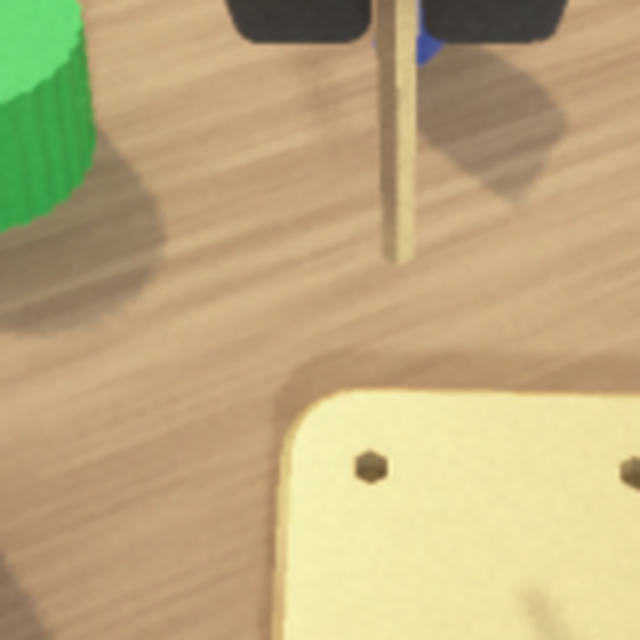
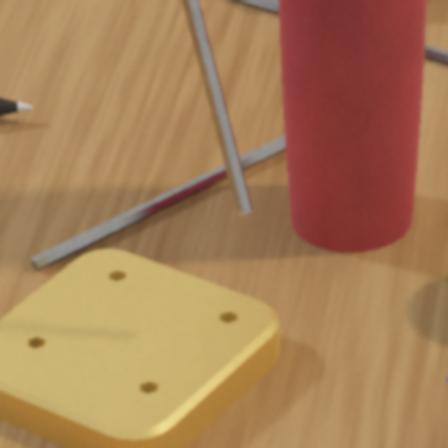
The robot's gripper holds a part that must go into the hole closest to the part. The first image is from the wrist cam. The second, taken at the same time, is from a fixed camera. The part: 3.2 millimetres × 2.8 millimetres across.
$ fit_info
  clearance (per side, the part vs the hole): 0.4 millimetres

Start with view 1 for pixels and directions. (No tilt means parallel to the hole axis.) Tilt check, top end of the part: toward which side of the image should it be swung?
Right
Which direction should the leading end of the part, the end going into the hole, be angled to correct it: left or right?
left
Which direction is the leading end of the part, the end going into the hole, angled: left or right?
right
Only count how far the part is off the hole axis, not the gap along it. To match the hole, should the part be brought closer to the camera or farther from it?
Closer
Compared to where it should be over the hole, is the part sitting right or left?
right
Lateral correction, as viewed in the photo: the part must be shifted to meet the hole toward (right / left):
Left
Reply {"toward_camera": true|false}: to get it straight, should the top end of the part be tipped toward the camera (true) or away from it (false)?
{"toward_camera": false}
